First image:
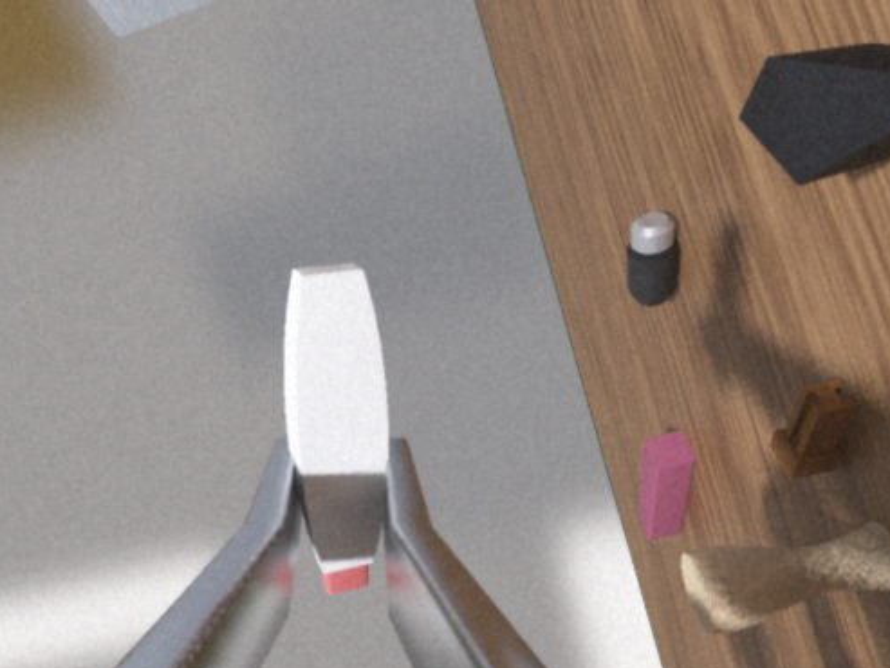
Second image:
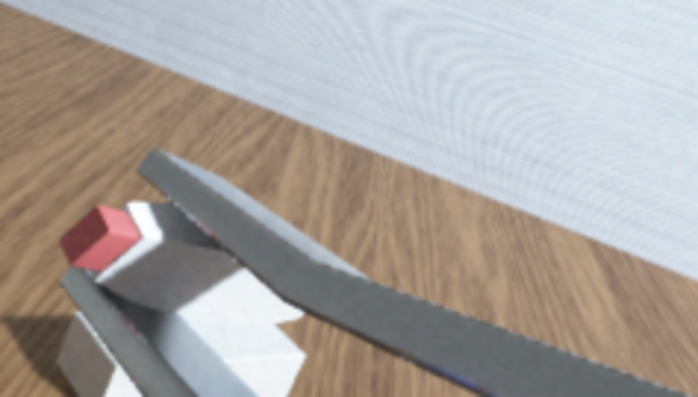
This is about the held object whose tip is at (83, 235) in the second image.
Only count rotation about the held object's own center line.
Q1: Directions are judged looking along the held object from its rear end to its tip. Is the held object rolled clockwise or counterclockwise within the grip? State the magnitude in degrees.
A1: 17° counterclockwise
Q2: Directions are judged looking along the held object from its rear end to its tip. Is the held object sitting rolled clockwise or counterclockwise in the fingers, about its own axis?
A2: counterclockwise
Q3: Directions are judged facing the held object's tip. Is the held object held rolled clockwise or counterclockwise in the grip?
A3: clockwise
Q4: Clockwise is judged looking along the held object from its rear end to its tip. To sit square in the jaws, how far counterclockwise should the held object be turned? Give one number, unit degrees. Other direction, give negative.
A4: -17
